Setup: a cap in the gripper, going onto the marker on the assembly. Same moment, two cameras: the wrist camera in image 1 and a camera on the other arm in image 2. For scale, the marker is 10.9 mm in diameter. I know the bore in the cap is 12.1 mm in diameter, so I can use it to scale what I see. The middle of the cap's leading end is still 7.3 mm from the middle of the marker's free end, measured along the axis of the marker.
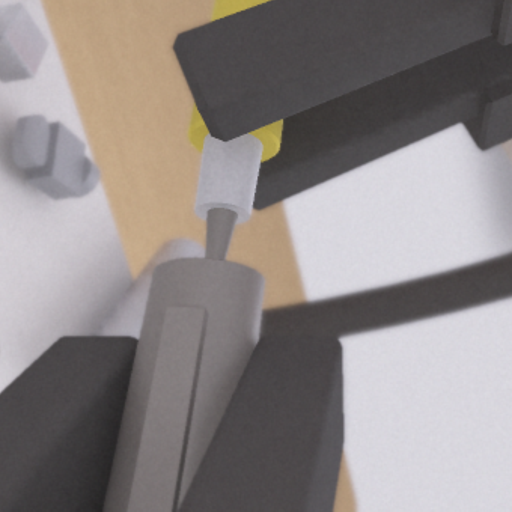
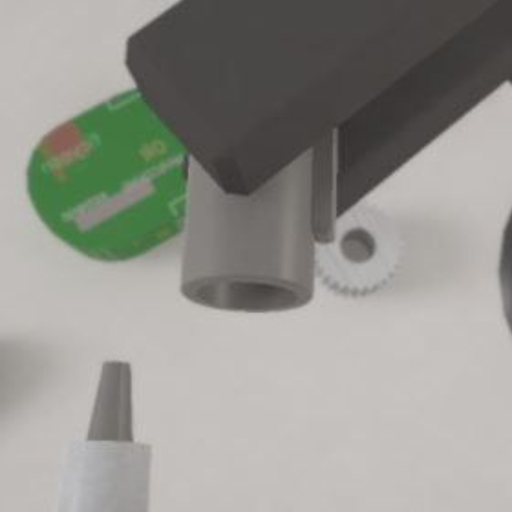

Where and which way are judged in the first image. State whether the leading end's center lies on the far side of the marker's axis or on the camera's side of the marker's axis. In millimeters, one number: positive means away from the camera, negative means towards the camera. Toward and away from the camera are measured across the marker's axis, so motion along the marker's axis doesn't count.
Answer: -17
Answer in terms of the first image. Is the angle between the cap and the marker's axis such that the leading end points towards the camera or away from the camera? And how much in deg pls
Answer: 0°
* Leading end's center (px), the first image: [210, 275]
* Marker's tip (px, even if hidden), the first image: [214, 265]
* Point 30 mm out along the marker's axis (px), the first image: [183, 457]
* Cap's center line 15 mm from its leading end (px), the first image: [193, 383]
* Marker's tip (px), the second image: [117, 363]
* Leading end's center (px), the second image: [247, 296]
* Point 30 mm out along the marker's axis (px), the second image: [138, 138]
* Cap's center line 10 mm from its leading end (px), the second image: [251, 217]
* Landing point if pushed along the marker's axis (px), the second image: [244, 357]
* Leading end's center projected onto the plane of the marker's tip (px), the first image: [218, 229]
